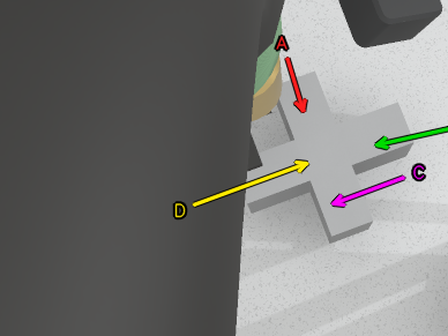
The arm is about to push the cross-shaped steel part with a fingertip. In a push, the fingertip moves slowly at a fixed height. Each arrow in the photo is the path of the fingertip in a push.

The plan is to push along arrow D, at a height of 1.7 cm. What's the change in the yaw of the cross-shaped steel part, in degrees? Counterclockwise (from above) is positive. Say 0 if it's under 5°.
0
